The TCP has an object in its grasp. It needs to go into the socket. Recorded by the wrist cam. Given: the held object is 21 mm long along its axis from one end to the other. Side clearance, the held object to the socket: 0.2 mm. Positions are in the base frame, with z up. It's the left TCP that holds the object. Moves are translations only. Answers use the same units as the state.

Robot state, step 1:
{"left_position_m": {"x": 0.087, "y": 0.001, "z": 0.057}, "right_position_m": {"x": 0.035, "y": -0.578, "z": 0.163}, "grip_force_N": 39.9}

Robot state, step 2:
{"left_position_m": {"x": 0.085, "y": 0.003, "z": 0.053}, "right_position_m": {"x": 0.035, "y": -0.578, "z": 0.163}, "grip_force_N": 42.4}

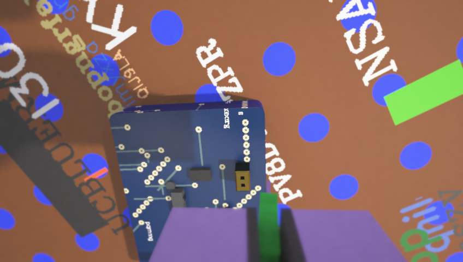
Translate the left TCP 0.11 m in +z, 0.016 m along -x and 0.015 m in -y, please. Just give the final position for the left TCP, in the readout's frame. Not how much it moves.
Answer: {"x": 0.069, "y": -0.012, "z": 0.163}
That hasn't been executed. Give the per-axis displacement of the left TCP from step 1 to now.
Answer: {"x": -0.002, "y": 0.002, "z": -0.004}
